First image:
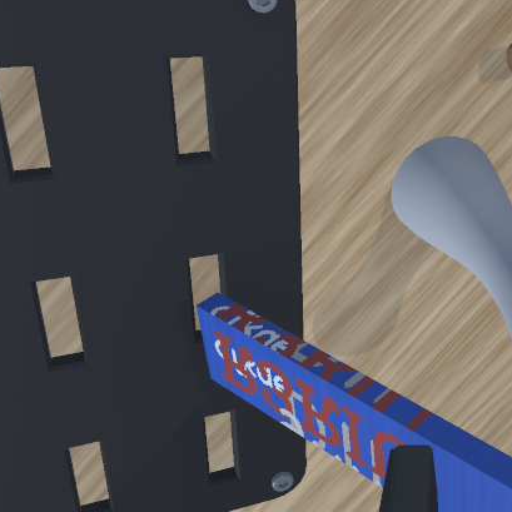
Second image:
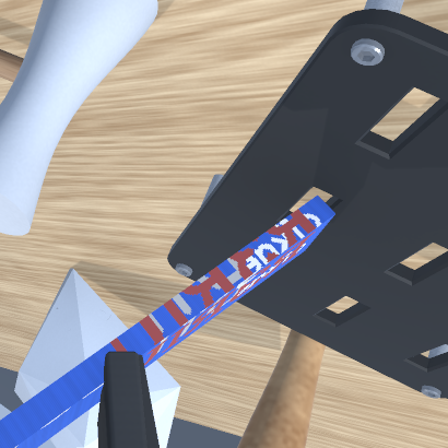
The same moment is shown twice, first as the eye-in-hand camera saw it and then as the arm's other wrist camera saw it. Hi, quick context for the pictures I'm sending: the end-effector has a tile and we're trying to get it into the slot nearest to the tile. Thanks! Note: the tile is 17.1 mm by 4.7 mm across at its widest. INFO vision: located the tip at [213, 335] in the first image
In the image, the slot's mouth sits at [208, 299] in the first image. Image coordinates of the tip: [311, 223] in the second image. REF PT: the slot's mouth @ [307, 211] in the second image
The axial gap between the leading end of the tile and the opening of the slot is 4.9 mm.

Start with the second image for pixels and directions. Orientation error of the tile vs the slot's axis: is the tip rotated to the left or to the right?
Right

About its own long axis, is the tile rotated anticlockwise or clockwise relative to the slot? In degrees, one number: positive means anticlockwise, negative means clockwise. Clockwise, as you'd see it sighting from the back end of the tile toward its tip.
5

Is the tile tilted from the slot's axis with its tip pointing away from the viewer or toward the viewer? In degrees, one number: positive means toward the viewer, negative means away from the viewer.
-7

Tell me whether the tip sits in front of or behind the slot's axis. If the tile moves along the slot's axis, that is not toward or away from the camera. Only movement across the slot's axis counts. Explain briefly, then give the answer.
The second image: tip at [311, 223], slot at [307, 211]
The first image: tip at [213, 335], slot at [208, 299]
Let g be the gap along the axis, d the offset away from the second image's camera, and s the offset to the right in the second image
s ≈ 1.5 mm
In the second image it looks 2.0 mm out along the axis: 0.87 g + 0.5 d = 2.0
In the first image it looks 6.5 mm out along the axis: 0.56 g - 0.82 d + 0.05 s = 6.5
Solving: g = 4.9 mm, d = -4.5 mm
Answer: In front

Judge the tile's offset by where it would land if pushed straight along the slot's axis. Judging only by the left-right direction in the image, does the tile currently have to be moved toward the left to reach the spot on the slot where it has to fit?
Yes

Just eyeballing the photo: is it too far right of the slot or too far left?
It's too far right.
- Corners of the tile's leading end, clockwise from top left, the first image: [195, 304], [217, 291], [230, 364], [210, 378]
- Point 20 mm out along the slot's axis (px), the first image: [230, 364]
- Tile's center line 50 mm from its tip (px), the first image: [429, 465]
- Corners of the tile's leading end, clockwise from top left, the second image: [318, 194], [336, 213], [305, 250], [289, 232]
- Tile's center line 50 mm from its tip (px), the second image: [107, 371]
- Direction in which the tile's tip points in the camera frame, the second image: [0.82, -0.48, 0.31]
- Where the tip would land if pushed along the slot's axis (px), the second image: [318, 203]
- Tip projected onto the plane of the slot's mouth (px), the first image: [208, 320]

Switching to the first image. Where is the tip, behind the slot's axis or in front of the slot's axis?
Behind

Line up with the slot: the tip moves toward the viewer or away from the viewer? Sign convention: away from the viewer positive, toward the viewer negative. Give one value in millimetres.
-4.6
